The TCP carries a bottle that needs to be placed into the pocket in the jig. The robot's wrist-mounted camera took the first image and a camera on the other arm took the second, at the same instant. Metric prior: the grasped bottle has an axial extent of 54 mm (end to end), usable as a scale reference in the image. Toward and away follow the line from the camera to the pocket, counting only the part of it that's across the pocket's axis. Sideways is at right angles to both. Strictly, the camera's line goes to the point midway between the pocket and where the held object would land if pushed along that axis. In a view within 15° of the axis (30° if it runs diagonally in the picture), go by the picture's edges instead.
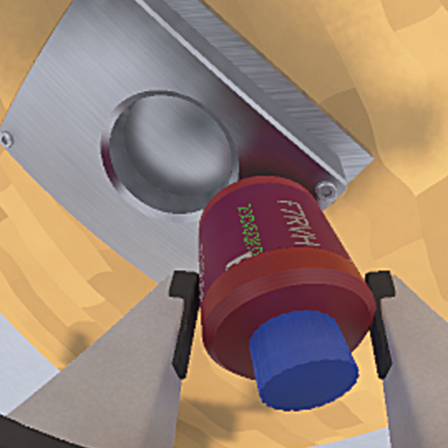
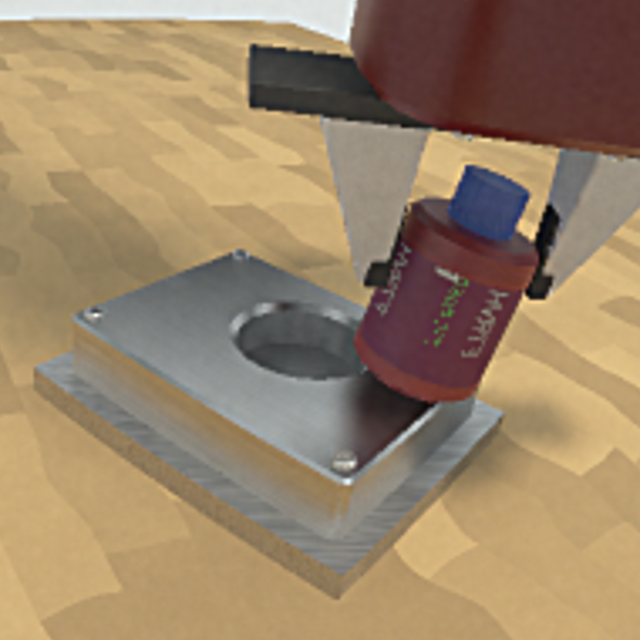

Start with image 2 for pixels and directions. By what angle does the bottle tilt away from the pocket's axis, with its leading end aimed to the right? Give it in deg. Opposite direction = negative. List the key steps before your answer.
Leading end at (412, 368)
50 mm back along its center line: (491, 196)
If it were straight, that would be at (452, 189)
The difference has a component of 40.8 px to the right
At about 4.15 px/mm, that's 40.8 / 4.15 = 9.8 mm
Its back end leans asin(9.8 / 50) = 11° that way, so its leading end points to the left
Final answer: -11
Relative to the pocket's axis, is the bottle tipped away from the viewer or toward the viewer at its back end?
away
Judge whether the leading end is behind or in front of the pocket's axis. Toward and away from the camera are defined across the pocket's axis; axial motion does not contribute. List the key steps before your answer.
Image 2: leading end at (412, 368), pocket at (304, 337)
Image 1: leading end at (260, 226), pocket at (166, 161)
Let g be the gap along the axis, d the offset away from image 2's camera, and s the offset to the right in image 2
s ≈ 30.0 mm
In image 2 it looks -3.7 mm out along the axis: 0.86 g + 0.5 d - 0.04 s = -3.7
In image 1 it looks 0.6 mm out along the axis: 0.51 g - 0.8 d - 0.32 s = 0.6
Solving: g = 3.3 mm, d = -10.7 mm
Final answer: in front
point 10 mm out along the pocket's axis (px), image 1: (154, 177)
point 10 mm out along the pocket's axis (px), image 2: (309, 306)
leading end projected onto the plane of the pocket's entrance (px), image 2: (410, 379)
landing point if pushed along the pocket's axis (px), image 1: (261, 220)
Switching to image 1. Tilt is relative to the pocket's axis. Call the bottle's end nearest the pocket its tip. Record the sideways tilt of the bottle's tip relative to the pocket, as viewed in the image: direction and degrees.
Left, 11°
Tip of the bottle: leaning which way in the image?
Left
